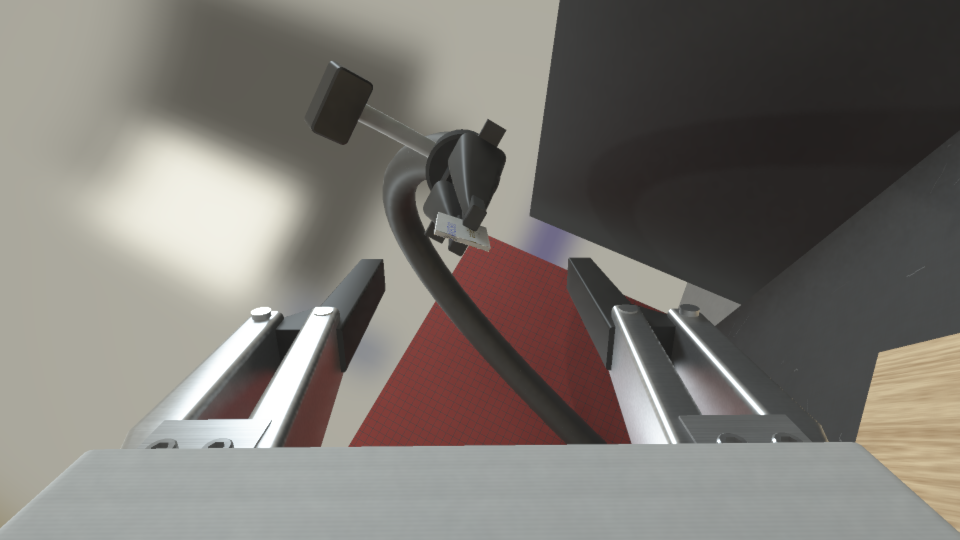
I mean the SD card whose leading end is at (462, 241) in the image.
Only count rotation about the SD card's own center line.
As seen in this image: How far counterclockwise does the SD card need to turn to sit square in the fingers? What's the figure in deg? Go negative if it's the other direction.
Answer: -10
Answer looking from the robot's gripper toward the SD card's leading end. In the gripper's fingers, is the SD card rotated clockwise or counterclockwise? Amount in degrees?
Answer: 10 degrees clockwise
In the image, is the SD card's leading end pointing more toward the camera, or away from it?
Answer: toward
